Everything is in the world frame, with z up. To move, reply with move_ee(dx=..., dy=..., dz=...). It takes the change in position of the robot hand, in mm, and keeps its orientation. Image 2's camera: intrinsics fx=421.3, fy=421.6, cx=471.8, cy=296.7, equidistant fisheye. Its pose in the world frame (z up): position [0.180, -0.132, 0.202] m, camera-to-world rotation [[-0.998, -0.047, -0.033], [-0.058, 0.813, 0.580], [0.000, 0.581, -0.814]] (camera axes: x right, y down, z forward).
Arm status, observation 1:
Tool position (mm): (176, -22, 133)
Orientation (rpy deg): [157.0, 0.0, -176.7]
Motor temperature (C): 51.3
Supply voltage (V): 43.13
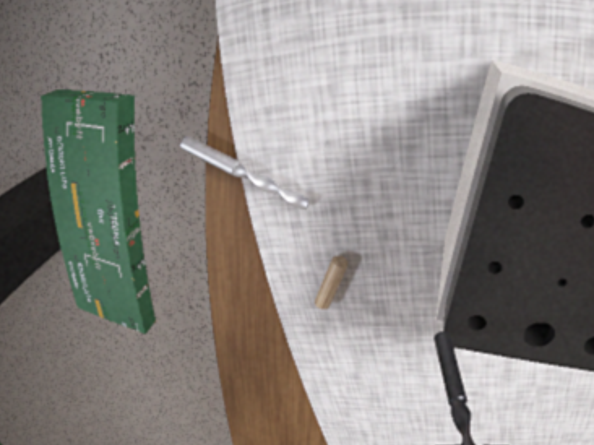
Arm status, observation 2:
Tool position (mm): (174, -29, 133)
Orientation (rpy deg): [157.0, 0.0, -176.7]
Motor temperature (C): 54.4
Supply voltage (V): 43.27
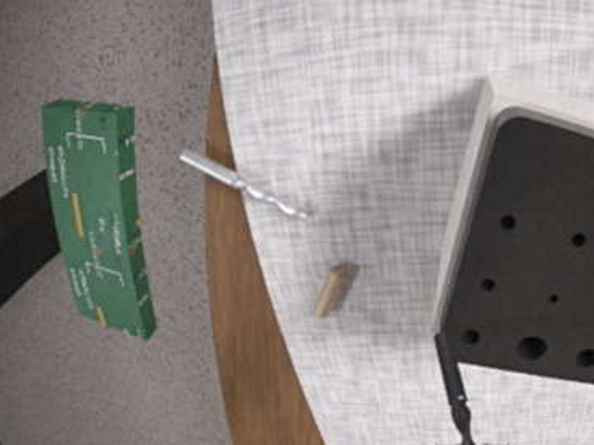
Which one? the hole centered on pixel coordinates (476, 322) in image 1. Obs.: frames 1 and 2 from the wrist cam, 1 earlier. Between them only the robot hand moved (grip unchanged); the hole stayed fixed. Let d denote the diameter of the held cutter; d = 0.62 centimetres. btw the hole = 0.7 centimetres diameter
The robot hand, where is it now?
(174, -29, 133)
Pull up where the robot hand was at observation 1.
(176, -22, 133)
